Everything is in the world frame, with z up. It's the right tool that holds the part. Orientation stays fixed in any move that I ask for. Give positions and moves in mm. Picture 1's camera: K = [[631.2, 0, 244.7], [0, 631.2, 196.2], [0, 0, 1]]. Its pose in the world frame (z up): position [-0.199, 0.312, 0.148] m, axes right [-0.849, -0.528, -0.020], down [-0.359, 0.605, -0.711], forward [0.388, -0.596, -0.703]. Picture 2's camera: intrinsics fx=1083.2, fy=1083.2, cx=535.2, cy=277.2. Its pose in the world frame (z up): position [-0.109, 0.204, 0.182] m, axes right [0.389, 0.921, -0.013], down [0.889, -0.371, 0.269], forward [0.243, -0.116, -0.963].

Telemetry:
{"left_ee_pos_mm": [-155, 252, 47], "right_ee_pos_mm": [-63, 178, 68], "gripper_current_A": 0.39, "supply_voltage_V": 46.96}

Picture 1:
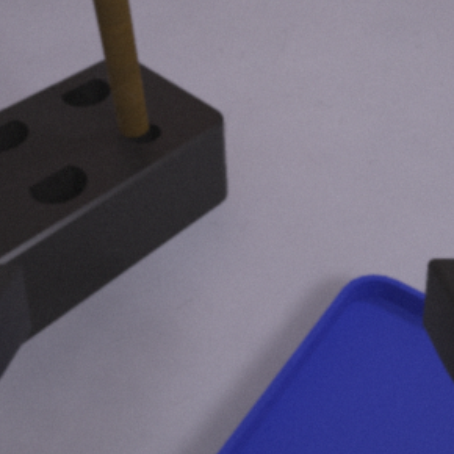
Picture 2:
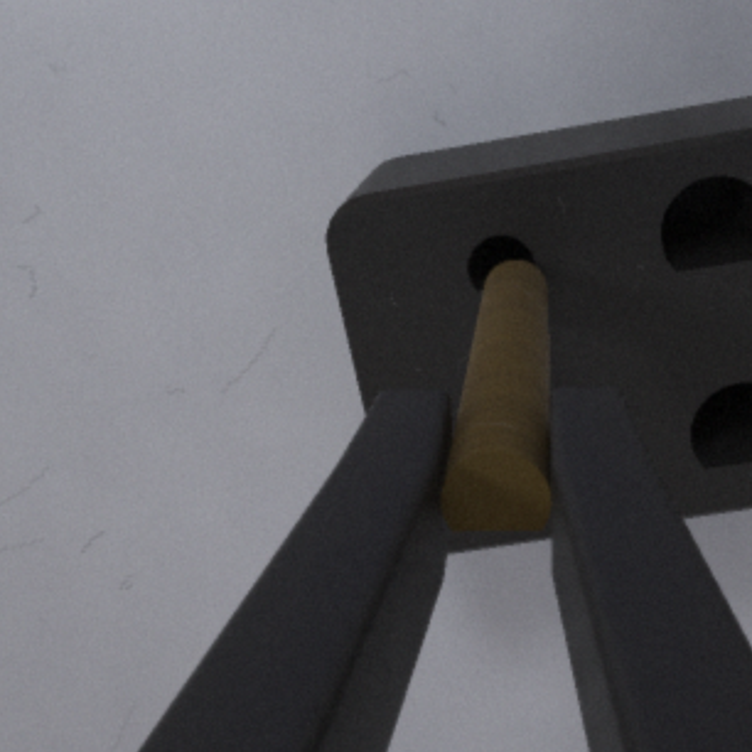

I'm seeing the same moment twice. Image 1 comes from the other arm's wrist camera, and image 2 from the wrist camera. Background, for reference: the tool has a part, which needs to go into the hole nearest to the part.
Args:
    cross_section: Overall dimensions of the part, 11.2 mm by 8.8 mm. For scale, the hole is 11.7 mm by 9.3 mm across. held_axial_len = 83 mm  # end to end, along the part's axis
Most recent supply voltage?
46.96 V
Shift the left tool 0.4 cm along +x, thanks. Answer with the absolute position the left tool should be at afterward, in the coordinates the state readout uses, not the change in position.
[-151, 252, 47]
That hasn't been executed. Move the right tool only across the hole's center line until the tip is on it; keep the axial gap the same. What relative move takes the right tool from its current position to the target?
[-4, -1, 0]
